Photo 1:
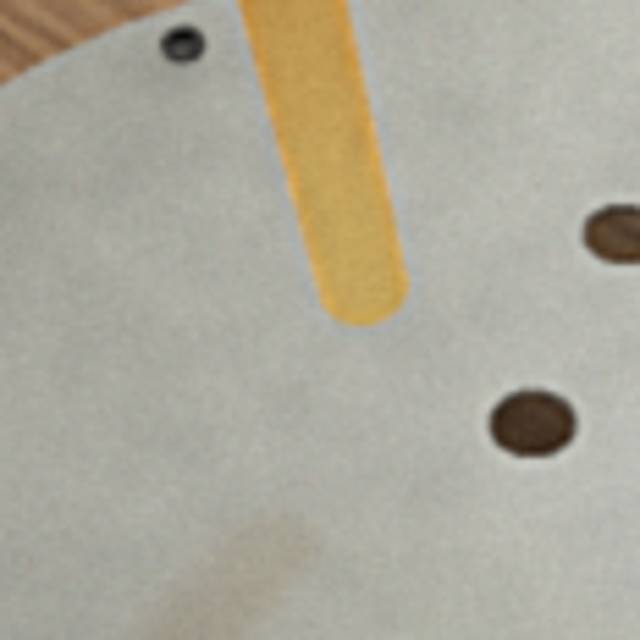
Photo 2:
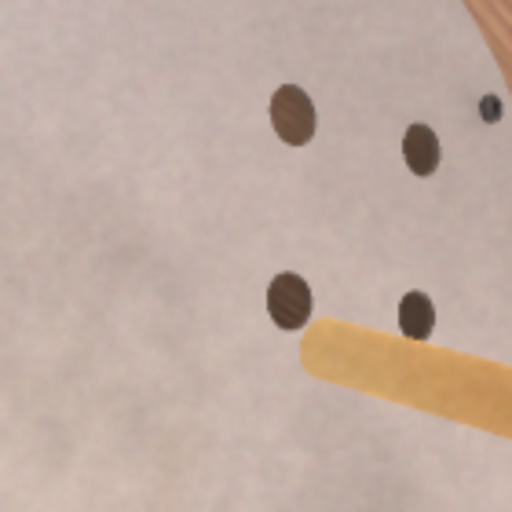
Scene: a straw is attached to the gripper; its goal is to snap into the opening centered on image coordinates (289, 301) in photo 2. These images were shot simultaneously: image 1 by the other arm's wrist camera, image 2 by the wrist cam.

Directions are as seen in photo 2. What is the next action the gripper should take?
Tilt the straw's tail end 10.6° up in the image, pivoting on its tip. Shift the straw 7 mm up in the image and 15 mm away from the camera. Then push it straight in.
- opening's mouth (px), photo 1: [532, 423]
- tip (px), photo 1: [363, 287]
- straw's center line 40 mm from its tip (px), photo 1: [302, 40]
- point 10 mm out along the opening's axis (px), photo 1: [532, 362]
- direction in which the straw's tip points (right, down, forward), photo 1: [0.04, 0.51, 0.86]
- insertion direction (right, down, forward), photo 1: [-0.03, 0.65, 0.76]
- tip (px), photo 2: [323, 348]
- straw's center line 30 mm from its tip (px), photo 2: [477, 392]
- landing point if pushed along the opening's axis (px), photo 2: [215, 347]
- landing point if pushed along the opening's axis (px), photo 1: [376, 444]
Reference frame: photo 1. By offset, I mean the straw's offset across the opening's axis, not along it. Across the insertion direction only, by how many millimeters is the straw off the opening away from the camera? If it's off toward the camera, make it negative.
-2 mm
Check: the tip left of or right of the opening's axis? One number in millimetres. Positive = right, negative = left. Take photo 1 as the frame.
-17
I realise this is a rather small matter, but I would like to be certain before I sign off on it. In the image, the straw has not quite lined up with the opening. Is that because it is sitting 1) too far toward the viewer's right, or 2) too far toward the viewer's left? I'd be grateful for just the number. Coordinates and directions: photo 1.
2
